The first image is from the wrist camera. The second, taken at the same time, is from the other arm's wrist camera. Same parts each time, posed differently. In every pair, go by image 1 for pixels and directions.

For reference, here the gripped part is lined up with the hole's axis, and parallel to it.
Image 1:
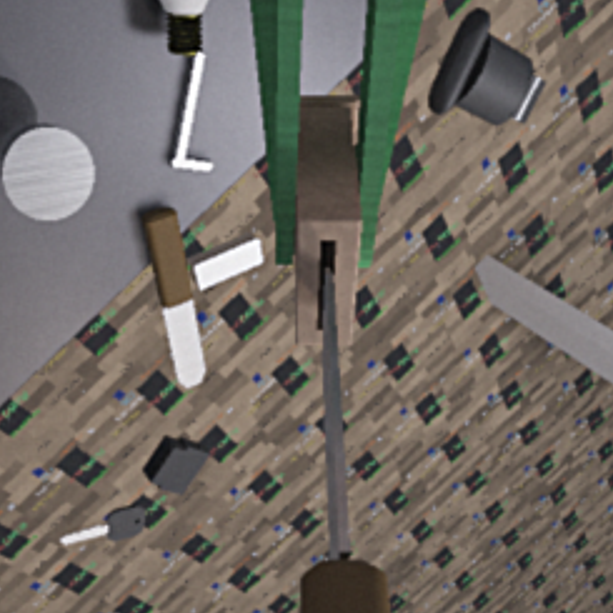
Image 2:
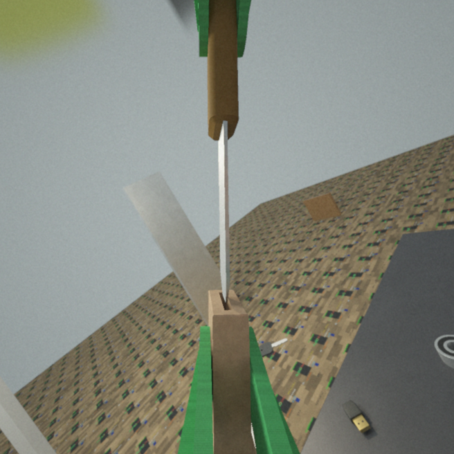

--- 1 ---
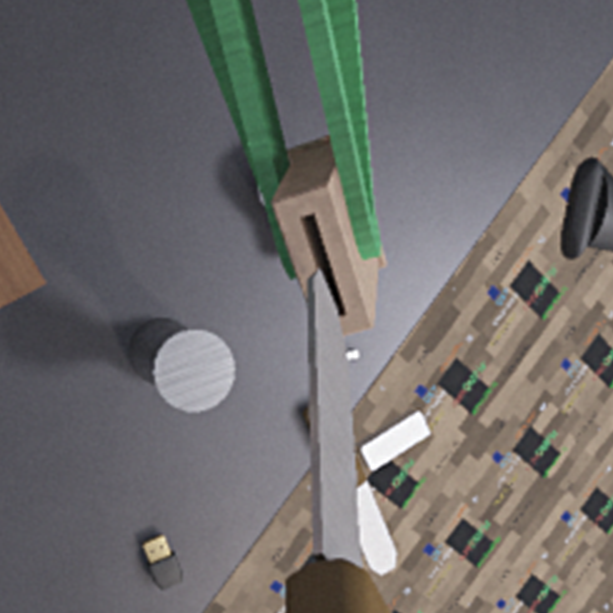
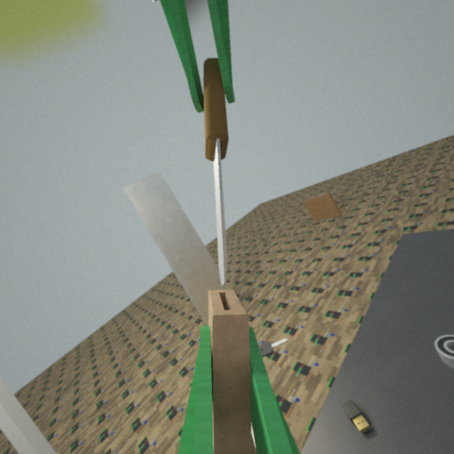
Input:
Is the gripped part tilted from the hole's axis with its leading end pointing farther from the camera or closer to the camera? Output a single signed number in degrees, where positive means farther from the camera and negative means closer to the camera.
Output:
-16

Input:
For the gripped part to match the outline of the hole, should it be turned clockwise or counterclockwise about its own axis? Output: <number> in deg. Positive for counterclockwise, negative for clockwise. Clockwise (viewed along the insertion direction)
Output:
0

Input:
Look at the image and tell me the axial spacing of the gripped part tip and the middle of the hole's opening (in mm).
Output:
5 mm
